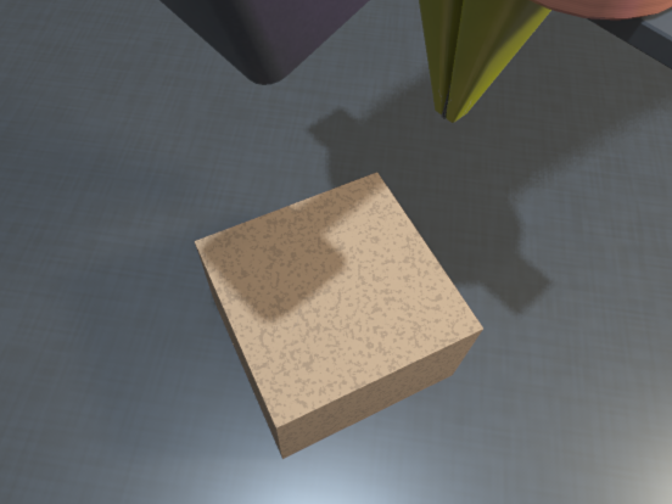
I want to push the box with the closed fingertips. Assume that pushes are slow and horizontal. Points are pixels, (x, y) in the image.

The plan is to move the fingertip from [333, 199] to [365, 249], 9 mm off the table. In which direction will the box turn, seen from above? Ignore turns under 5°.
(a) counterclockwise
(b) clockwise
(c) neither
b
